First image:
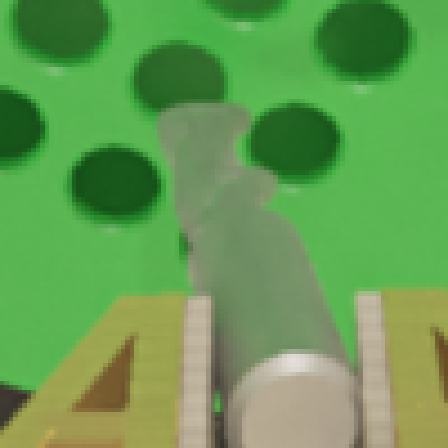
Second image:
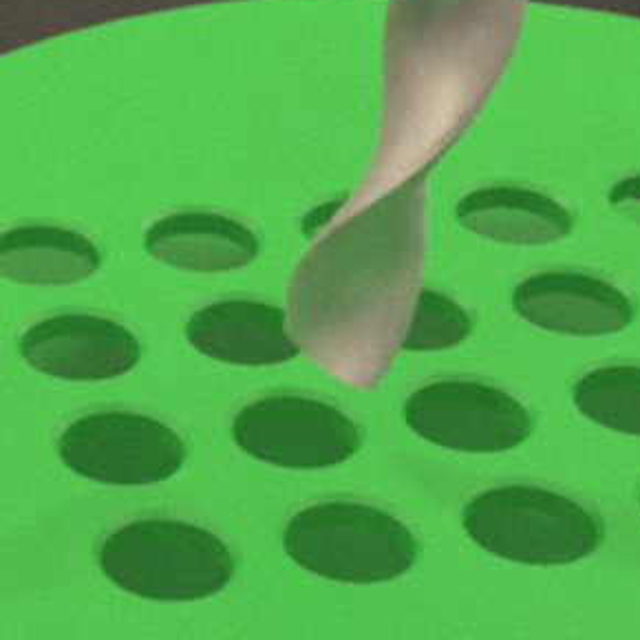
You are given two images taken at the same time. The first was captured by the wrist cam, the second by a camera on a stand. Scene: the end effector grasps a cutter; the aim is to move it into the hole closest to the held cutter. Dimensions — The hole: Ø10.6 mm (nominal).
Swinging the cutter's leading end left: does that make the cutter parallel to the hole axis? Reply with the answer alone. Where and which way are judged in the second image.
no

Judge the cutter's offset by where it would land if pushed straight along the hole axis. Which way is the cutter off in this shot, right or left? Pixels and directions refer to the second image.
It's off to the right.

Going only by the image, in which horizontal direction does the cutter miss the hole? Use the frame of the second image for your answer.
Rightward

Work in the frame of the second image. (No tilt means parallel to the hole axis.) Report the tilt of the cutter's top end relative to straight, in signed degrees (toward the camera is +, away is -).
-6°

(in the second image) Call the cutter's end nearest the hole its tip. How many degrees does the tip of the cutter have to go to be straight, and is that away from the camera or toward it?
6°, away from the camera

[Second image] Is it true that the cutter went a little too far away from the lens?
No

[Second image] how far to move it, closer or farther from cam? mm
farther, 2 mm
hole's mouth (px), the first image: [179, 87]
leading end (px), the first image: [203, 123]
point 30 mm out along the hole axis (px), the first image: [170, 221]
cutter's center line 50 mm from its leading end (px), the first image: [248, 265]
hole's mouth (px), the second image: [295, 427]
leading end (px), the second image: [330, 355]
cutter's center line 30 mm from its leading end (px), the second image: [446, 36]
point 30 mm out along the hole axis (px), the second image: [323, 122]
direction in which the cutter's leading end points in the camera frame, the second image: [-0.22, 0.88, 0.43]
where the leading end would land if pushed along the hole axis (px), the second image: [321, 442]
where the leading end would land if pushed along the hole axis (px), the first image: [205, 87]

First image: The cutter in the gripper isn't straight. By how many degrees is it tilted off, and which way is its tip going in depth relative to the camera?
13°, tip away from the camera
